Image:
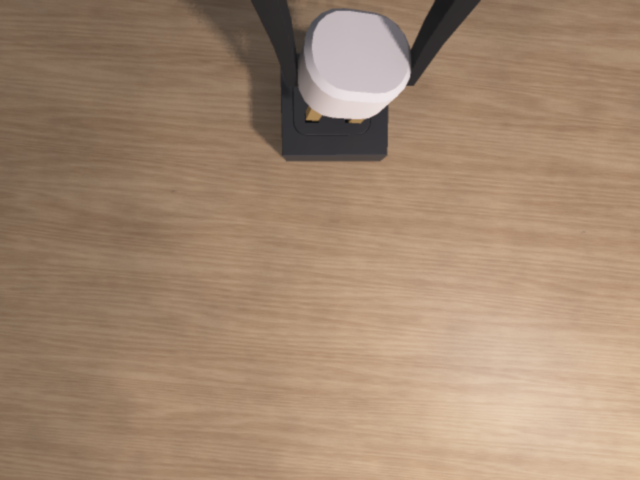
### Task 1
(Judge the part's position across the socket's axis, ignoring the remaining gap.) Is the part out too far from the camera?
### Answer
No

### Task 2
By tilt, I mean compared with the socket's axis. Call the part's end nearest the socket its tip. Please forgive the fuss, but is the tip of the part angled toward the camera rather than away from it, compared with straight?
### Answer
Yes

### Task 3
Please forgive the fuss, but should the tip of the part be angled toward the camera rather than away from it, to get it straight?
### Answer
No

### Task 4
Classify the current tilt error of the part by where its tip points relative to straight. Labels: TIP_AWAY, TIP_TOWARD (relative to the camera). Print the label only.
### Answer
TIP_TOWARD

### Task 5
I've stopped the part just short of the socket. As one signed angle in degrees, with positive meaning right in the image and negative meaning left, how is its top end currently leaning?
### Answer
12°

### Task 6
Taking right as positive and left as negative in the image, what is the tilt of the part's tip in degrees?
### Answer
-12°
